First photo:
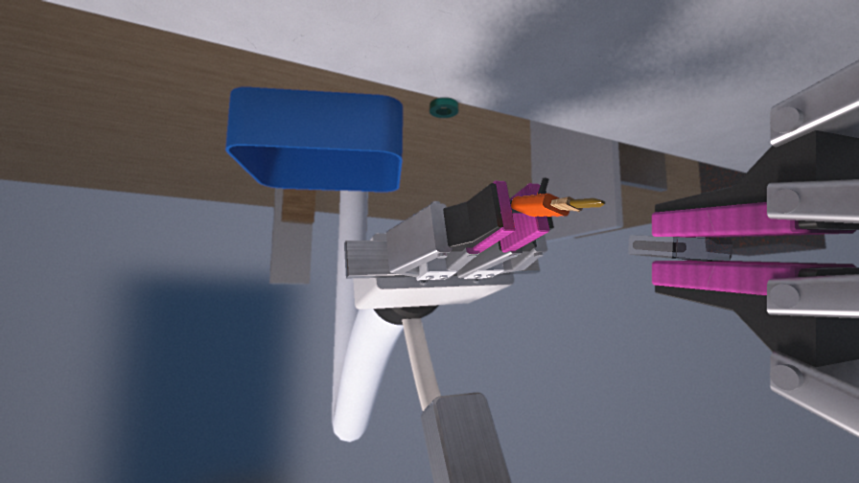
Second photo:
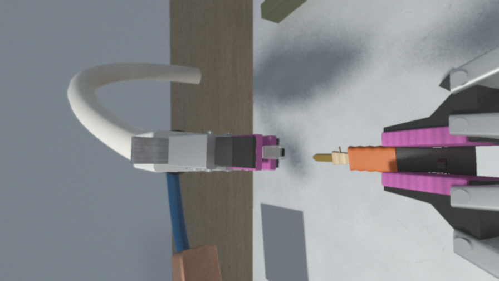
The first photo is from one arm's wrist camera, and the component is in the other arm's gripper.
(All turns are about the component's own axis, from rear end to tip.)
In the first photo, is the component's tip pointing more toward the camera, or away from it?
Toward

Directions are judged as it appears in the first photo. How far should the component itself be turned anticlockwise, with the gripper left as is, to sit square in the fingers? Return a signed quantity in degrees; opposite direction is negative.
17

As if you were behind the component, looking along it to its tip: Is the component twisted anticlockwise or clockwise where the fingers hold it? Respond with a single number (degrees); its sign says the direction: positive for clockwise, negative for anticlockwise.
-17

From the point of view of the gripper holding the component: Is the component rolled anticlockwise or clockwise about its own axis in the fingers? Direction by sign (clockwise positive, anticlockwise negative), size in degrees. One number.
-17

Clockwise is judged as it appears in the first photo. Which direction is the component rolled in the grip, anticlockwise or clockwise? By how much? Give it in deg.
Clockwise, 17°

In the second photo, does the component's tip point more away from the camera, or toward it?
Away
